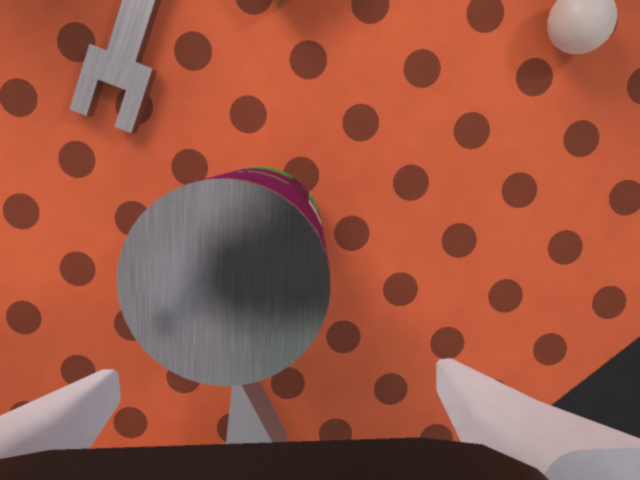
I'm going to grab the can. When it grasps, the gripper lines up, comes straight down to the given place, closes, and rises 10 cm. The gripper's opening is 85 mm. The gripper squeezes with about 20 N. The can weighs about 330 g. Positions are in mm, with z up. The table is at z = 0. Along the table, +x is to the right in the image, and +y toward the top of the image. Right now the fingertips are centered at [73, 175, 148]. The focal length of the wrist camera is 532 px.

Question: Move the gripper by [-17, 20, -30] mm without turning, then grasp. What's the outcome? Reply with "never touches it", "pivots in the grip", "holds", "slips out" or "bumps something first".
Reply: holds

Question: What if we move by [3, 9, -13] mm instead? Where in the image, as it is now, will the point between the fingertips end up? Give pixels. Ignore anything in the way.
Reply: [290, 331]

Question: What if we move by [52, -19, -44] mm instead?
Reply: [430, 376]
